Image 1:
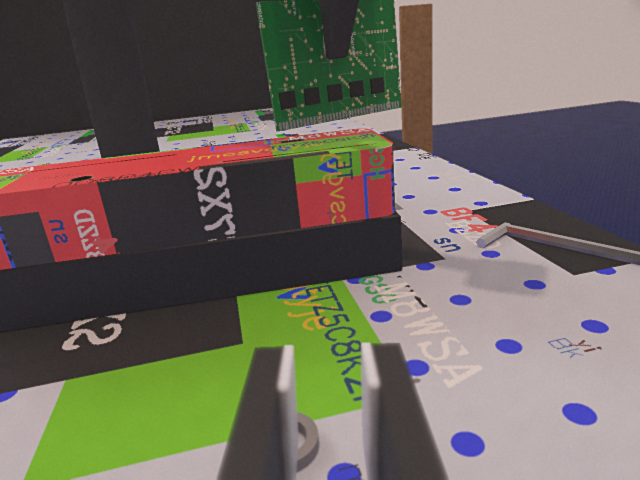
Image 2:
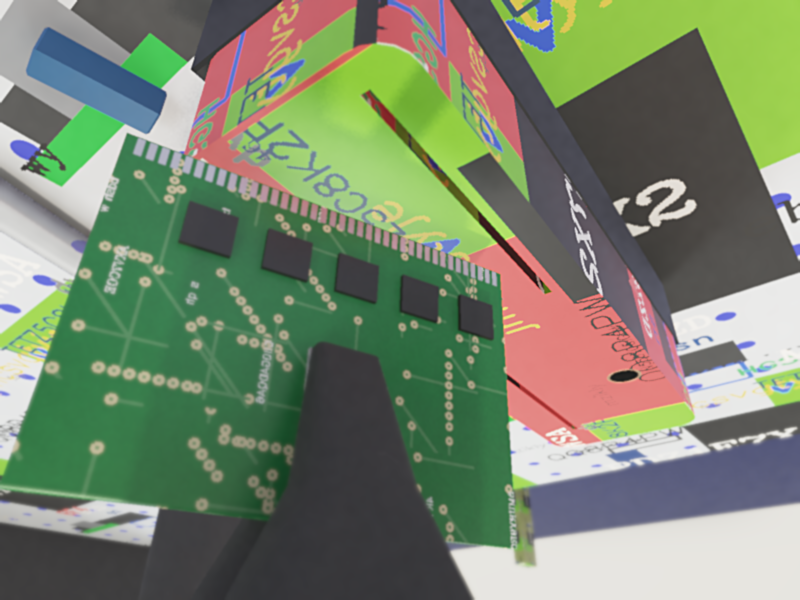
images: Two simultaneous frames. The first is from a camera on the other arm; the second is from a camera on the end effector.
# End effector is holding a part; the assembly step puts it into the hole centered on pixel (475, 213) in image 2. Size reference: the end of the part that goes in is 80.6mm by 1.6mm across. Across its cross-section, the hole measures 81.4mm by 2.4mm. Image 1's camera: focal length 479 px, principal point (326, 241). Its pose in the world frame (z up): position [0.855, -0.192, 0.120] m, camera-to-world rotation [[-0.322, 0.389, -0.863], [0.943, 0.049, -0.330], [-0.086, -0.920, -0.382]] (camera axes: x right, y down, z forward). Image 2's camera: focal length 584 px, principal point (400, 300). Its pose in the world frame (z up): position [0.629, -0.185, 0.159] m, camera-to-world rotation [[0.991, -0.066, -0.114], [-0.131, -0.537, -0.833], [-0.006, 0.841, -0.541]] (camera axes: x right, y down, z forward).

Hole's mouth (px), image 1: (298, 152)
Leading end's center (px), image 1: (343, 118)
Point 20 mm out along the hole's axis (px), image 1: (293, 112)
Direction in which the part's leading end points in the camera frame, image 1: [0.12, 0.93, 0.33]
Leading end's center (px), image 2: (340, 214)
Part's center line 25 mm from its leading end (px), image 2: (328, 326)
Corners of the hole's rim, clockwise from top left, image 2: (363, 99), (373, 93), (550, 290), (542, 292)
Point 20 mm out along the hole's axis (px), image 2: (481, 285)
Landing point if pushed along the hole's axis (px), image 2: (343, 172)
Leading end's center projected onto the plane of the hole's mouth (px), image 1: (345, 140)
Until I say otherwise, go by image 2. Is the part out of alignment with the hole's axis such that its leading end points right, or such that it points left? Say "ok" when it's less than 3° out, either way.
ok
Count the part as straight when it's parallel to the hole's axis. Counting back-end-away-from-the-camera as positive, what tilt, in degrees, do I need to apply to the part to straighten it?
-3 degrees
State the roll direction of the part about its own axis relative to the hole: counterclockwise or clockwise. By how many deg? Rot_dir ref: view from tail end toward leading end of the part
Counterclockwise, 23°
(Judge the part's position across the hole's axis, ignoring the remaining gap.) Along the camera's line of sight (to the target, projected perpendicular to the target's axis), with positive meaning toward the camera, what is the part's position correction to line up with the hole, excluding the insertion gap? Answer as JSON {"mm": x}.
{"mm": -13.6}
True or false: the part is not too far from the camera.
True
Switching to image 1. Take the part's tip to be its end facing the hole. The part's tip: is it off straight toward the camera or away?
Toward, by 3°.
